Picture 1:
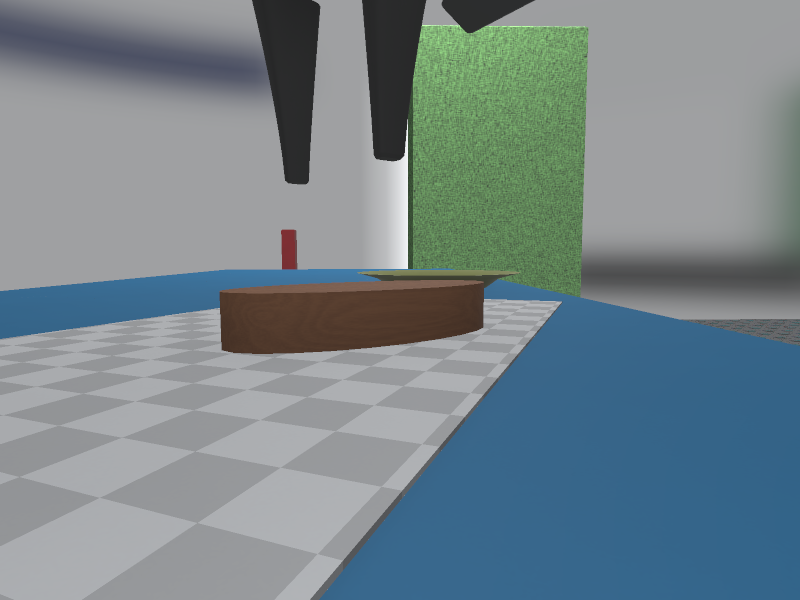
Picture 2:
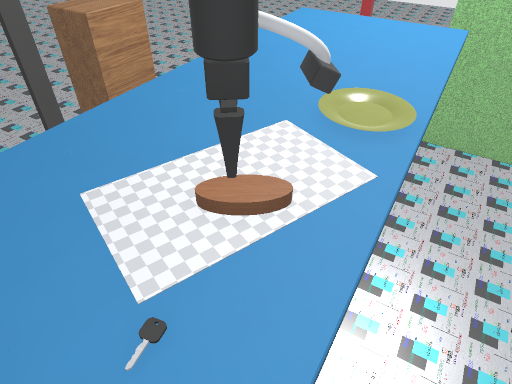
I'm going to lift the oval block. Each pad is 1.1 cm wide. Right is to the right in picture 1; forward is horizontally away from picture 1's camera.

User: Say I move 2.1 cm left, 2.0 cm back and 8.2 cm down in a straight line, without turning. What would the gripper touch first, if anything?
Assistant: The table
